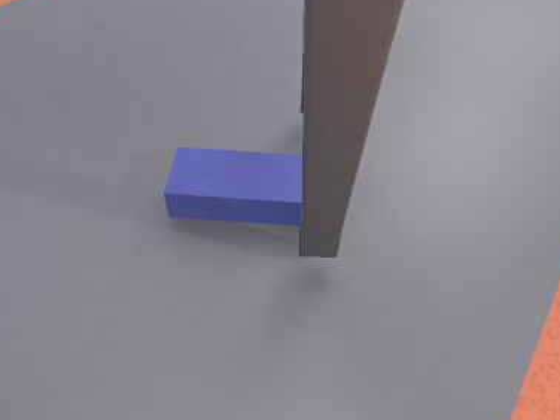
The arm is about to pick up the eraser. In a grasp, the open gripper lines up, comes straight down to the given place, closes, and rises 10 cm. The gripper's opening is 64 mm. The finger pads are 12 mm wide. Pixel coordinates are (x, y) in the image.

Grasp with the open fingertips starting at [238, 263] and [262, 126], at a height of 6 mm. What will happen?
It's held firmly, and lifts cleanly.
